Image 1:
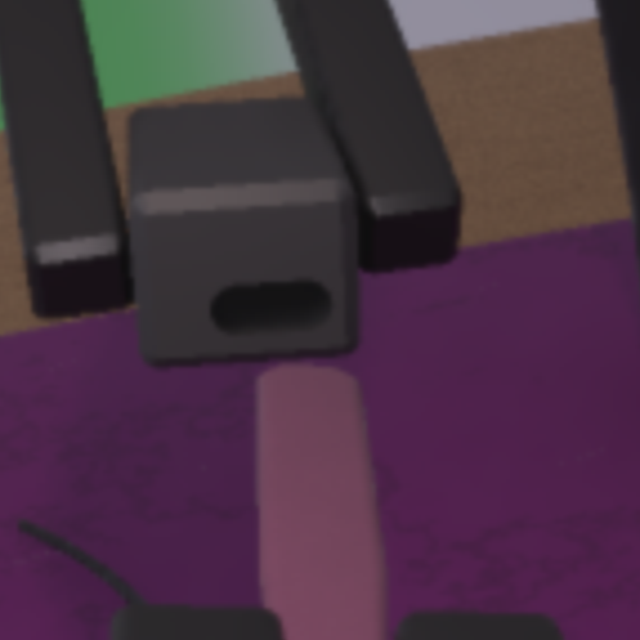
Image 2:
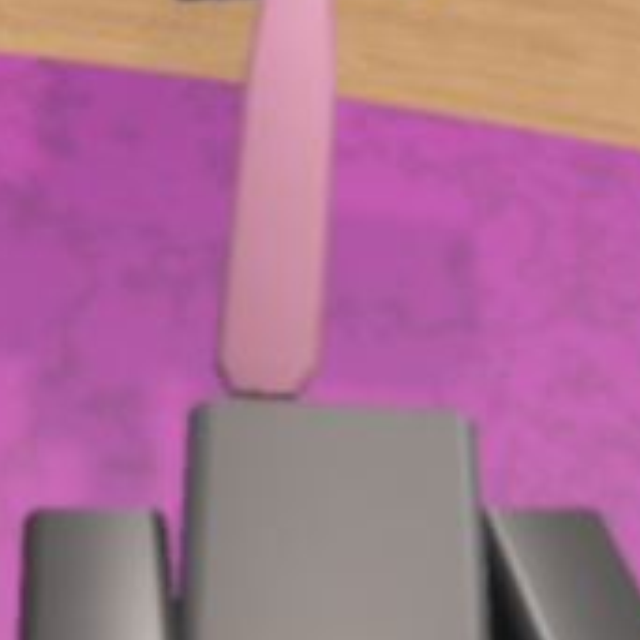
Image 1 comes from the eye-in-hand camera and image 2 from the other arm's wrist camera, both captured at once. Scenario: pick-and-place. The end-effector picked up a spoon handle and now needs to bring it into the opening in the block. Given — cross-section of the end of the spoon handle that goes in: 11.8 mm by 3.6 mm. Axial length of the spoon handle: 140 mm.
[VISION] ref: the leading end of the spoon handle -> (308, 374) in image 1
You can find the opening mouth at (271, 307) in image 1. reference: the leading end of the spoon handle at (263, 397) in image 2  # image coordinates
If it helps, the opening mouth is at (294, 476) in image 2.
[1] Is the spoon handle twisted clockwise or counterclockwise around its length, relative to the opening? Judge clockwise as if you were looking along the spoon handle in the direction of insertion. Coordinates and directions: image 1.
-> Clockwise
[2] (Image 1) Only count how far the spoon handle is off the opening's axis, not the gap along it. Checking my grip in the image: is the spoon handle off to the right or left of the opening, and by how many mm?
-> Right, 3 mm
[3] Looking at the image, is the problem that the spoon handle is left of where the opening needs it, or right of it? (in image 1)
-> It's right of it.
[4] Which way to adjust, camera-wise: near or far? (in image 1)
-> Near.
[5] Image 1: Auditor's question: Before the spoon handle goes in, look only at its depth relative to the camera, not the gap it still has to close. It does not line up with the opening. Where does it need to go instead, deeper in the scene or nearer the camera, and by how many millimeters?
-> Nearer the camera, 4 mm
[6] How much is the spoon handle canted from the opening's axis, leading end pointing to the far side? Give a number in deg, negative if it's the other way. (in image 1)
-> +2.0
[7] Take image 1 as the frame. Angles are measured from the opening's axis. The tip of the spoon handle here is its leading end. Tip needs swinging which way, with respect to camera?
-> Toward the camera.
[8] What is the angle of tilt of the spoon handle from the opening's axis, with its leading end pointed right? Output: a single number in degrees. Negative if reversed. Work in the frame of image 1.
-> +3.1
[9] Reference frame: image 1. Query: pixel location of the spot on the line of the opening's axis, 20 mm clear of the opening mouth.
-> (284, 371)
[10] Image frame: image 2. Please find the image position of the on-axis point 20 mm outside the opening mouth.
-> (295, 322)
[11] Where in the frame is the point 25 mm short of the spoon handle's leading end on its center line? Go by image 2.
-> (278, 223)
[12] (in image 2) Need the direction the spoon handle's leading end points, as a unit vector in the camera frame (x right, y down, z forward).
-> [-0.14, 0.85, -0.51]
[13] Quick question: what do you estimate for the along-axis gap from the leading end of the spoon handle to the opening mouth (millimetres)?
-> 12 mm
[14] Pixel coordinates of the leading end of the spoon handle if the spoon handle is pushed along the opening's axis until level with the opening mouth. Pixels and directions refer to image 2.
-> (260, 494)
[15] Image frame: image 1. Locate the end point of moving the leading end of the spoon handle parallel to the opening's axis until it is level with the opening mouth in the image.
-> (299, 334)
